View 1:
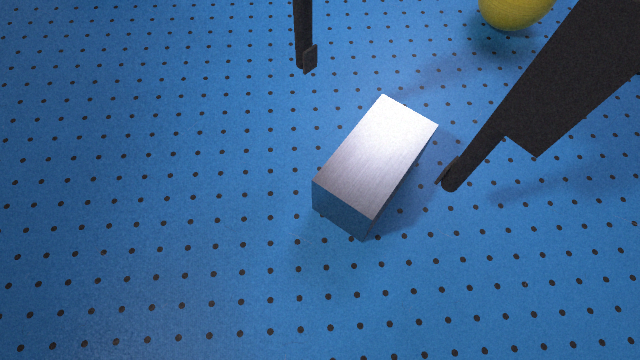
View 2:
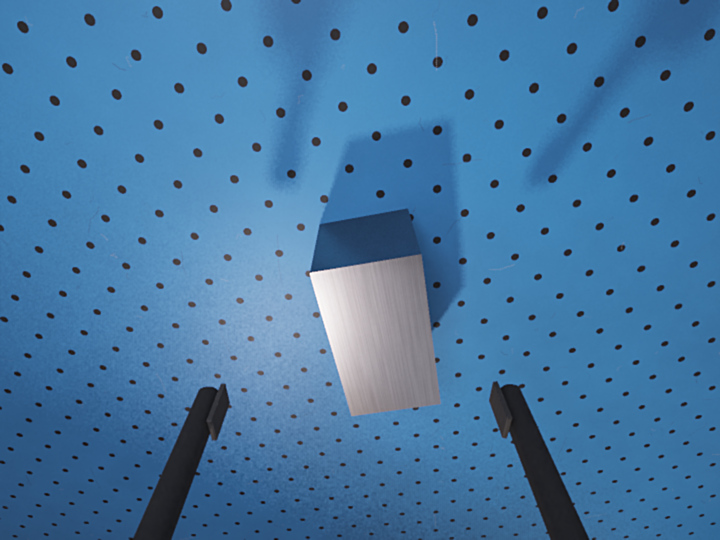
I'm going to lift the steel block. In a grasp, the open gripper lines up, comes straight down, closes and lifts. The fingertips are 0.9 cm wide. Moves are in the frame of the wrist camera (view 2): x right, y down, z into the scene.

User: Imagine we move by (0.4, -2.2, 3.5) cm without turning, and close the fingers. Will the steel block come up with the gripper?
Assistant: Yes

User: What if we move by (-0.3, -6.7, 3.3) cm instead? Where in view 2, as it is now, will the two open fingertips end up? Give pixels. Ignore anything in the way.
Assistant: (247, 205) and (457, 204)

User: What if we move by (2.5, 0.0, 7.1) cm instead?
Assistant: (322, 350) and (494, 349)

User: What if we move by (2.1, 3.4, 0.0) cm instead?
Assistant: (292, 497) and (555, 494)
